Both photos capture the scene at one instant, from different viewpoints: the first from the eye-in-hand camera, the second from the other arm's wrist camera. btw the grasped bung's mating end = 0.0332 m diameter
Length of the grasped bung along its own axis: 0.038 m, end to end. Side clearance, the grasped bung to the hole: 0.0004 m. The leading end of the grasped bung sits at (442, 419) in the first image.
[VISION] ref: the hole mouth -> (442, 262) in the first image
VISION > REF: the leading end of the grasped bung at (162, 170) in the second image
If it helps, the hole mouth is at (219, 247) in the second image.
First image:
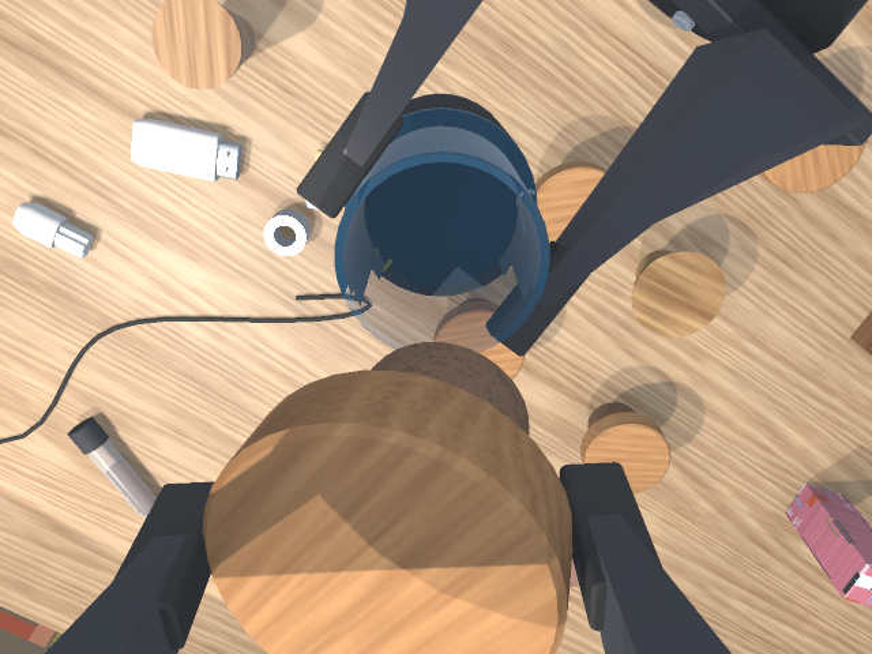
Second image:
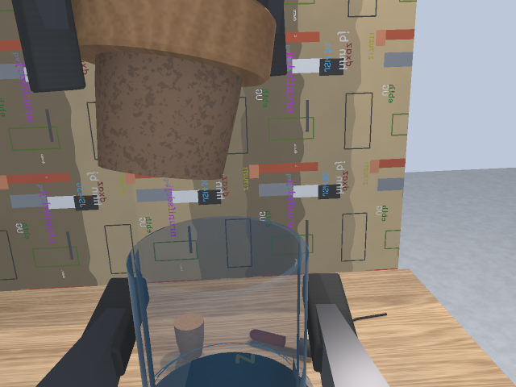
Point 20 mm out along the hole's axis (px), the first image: (442, 302)
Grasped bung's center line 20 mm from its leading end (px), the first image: (411, 494)
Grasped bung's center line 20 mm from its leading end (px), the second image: (170, 87)
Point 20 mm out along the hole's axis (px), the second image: (213, 153)
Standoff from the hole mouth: 11.8 mm
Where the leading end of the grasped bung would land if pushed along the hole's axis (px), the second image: (166, 216)
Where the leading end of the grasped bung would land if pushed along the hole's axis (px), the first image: (442, 387)

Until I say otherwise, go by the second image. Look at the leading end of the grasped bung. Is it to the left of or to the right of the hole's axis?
Left

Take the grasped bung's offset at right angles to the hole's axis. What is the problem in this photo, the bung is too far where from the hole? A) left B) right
A

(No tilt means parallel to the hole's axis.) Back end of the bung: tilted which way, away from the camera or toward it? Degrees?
Away from the camera, 9.6°

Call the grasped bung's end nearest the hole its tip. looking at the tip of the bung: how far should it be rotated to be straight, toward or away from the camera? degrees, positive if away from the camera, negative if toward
+9.6°

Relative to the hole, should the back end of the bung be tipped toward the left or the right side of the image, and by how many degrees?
Toward the left side, 9.9 degrees

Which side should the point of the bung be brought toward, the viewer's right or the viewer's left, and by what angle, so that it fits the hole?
The viewer's right, 9.9°

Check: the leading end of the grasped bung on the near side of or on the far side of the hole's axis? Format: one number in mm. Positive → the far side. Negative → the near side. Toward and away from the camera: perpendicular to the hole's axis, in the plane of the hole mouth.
21.4

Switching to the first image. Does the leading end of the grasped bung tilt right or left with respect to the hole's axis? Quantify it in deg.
13.3° right

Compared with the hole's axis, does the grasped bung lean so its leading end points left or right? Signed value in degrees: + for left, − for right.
-13.3
